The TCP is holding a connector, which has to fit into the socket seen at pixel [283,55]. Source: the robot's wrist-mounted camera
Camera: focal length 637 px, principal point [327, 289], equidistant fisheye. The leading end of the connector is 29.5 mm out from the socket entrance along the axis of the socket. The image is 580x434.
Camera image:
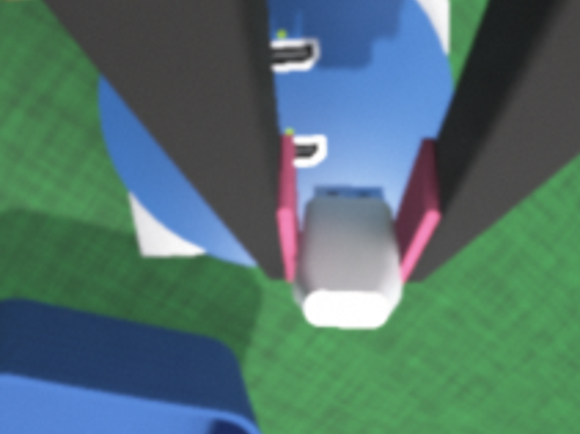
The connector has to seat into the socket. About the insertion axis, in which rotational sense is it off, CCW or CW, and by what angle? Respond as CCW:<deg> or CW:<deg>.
CW:4
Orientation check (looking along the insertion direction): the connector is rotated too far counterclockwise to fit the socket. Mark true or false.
False
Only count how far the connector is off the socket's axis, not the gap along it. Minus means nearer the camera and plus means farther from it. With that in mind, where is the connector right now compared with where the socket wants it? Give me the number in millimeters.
+21.5 mm
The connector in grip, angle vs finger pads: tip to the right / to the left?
right
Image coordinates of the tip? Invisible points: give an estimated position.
[348, 195]
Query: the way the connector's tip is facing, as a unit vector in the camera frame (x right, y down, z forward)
[0.04, -0.55, 0.83]
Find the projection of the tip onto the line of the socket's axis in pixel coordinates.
[272, 86]
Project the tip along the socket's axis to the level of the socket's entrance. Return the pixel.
[345, 146]
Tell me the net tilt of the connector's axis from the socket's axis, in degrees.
2 deg
